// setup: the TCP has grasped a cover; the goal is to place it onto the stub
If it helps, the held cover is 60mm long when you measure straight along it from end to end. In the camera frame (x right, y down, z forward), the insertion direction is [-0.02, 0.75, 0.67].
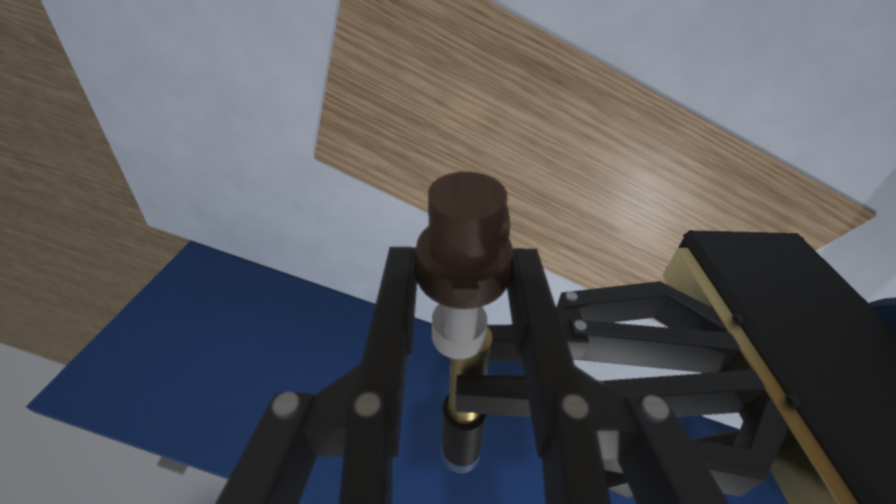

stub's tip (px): [471, 336]
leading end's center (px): [458, 336]
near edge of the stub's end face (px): [470, 353]
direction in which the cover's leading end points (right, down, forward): [-0.02, 0.72, 0.69]
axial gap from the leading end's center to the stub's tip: 0.0 cm
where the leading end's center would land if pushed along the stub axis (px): [458, 336]
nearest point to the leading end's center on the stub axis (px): [471, 335]
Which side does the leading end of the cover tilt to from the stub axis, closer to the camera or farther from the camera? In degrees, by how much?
farther, 2°
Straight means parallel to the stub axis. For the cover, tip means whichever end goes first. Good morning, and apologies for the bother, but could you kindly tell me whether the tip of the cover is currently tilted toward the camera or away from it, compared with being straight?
Away
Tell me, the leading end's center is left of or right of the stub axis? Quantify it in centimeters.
left, 0.4 cm
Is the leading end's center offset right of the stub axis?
no
